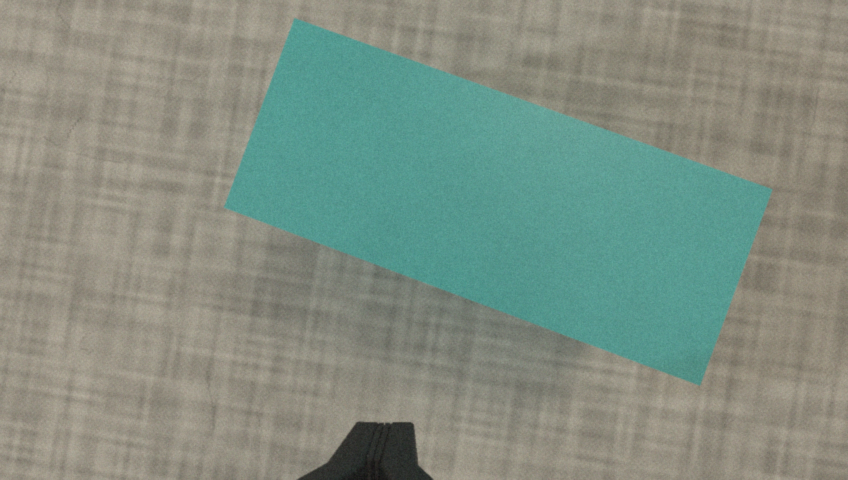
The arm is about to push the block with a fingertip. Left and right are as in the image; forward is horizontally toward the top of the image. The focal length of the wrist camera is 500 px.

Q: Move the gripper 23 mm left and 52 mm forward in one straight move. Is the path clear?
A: No

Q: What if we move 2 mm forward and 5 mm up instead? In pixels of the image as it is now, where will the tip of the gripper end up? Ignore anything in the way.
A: [382, 474]

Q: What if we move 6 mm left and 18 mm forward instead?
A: [357, 395]

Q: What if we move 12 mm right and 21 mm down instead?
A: [435, 437]

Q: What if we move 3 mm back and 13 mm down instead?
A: [390, 458]

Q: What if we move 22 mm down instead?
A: [393, 436]
